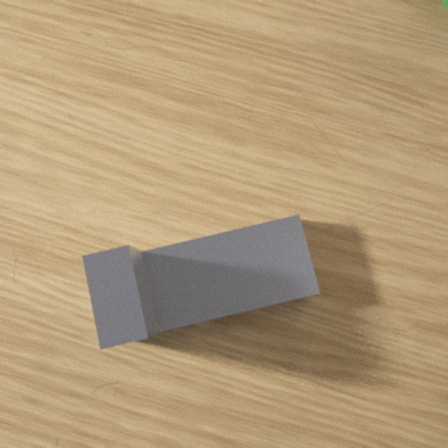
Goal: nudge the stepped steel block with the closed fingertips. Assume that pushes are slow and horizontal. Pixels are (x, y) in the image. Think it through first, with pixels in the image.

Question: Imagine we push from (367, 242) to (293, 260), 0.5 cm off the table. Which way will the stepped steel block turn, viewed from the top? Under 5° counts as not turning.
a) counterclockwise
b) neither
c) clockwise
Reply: Center of mass: (184, 282)
Looking along the push, its line passes 0.1 cm left of the center of mass.
That leaves almost no lever to turn it.
Answer: b
